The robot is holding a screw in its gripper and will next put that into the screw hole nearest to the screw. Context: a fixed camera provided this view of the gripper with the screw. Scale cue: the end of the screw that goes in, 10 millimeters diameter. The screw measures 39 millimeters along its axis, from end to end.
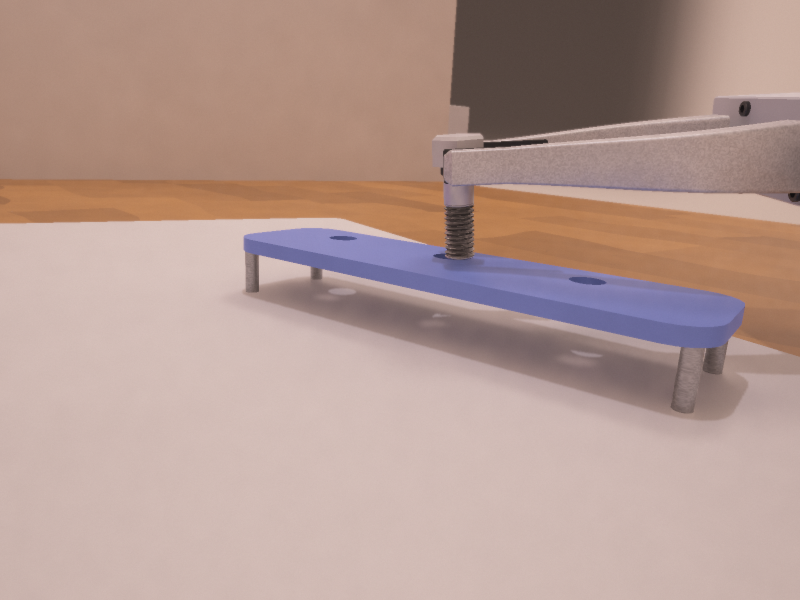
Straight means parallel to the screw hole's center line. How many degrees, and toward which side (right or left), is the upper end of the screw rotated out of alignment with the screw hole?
5° to the left

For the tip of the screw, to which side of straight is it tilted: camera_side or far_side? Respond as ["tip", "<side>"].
["tip", "far_side"]

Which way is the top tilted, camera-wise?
Toward the camera.

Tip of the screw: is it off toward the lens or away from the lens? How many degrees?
Away from the lens, 5°

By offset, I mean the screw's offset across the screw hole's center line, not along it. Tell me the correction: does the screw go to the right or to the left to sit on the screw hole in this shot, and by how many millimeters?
To the left, 3.6 millimeters

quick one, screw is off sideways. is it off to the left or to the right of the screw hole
to the right

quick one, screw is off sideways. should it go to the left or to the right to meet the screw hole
to the left
